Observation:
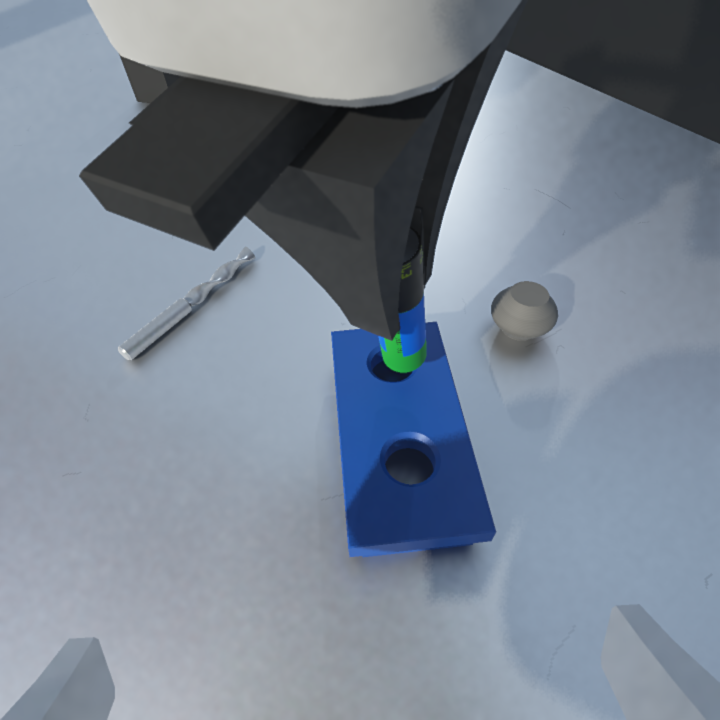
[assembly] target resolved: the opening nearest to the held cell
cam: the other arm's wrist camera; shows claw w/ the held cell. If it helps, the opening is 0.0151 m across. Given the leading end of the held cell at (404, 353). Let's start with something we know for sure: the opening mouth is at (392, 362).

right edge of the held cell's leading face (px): (426, 353)
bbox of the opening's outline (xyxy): [370, 345, 414, 379]
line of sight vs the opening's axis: 39.1 degrees
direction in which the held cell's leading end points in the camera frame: [0.14, 0.50, 0.86]
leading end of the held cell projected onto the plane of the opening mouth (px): (403, 369)
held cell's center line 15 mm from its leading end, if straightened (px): (406, 321)
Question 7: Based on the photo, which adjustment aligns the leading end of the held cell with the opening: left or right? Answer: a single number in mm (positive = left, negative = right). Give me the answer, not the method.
4
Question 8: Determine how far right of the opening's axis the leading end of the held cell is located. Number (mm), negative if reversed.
4
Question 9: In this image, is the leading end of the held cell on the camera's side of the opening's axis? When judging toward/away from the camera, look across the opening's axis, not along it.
yes
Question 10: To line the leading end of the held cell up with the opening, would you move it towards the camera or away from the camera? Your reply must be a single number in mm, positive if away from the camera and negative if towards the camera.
3
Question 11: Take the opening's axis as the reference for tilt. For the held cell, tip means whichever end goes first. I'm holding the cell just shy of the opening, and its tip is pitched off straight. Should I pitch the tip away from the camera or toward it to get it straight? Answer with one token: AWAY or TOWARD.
TOWARD
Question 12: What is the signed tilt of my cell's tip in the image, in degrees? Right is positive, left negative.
5.5°
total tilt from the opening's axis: 11.2 degrees
